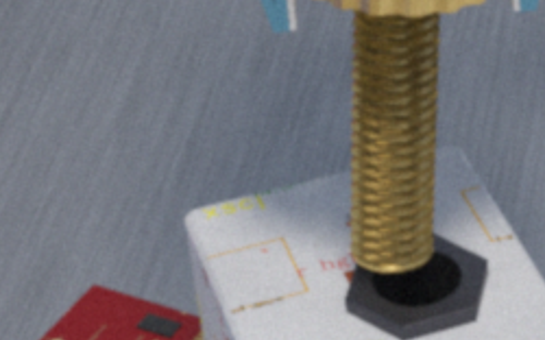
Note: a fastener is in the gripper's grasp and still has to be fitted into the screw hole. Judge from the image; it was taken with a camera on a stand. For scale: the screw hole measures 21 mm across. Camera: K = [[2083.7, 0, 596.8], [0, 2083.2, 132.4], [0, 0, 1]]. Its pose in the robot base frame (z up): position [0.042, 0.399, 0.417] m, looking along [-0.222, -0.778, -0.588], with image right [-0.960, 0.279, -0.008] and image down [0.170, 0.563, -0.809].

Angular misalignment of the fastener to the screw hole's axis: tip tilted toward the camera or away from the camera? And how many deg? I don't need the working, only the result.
Toward, 8 degrees
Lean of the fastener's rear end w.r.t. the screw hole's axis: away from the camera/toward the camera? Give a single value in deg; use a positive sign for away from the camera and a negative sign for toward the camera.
8
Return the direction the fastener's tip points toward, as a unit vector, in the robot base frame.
[0.11, 0.12, -0.99]
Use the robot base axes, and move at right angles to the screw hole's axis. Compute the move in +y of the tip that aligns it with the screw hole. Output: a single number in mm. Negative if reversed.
8
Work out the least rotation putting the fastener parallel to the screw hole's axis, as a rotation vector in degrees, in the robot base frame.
[-7, 6, 0]
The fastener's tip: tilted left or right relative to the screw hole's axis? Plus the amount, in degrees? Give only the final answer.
Left, 5 degrees
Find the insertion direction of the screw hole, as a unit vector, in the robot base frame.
[0.00, 0.00, -1.00]
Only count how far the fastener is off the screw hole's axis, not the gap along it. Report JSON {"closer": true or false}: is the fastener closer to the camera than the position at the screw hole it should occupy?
{"closer": false}
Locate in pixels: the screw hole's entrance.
(417, 277)
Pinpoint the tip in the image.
(391, 252)
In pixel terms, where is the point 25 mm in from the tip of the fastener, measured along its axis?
(393, 158)
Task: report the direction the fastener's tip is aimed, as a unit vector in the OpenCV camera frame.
[-0.06, 0.89, 0.46]
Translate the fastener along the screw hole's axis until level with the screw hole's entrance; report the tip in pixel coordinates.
(392, 260)
